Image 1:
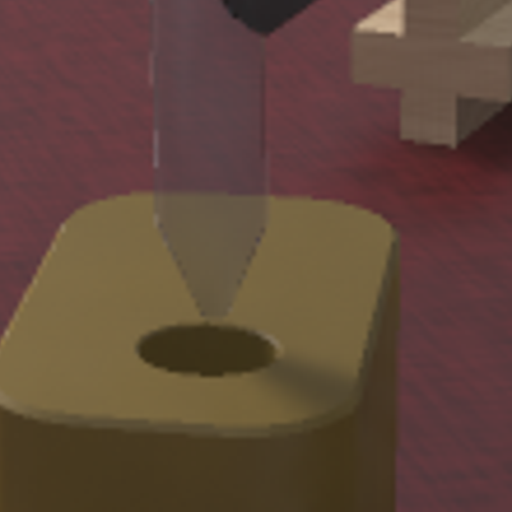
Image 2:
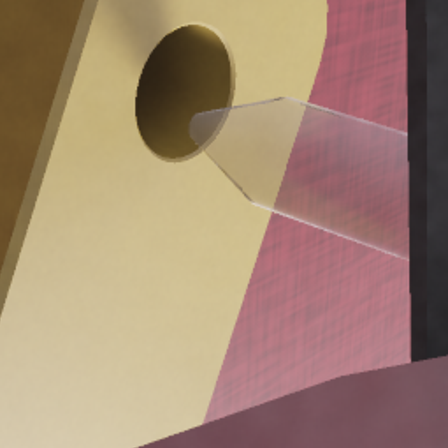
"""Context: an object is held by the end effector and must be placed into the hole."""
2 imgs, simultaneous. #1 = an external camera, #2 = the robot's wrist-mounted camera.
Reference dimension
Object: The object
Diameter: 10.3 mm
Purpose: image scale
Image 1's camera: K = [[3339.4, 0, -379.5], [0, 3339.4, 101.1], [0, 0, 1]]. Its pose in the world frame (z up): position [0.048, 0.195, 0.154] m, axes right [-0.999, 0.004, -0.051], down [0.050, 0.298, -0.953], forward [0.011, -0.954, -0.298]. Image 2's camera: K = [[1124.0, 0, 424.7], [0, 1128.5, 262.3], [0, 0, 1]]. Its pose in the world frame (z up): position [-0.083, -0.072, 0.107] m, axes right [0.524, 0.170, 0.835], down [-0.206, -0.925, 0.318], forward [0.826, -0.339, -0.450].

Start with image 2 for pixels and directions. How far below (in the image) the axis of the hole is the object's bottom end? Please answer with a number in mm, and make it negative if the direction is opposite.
3
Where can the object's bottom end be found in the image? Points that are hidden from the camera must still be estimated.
(197, 126)
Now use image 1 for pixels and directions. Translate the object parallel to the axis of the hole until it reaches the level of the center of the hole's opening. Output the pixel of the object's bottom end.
(213, 338)
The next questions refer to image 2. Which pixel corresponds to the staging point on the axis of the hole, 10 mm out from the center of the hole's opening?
(268, 121)
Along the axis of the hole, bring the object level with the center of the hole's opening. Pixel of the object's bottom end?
(178, 119)
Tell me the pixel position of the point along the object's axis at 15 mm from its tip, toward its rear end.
(326, 169)
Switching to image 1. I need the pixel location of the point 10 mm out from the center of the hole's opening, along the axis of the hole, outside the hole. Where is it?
(208, 248)
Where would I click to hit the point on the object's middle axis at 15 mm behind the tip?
(210, 164)
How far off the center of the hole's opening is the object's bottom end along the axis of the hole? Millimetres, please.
3 mm
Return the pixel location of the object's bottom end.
(214, 314)
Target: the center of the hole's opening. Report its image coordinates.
(208, 348)
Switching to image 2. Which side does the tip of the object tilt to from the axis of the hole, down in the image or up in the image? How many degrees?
0.8 deg down
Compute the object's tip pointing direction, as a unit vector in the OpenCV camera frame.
[-0.85, -0.31, 0.43]
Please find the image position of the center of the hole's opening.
(187, 93)
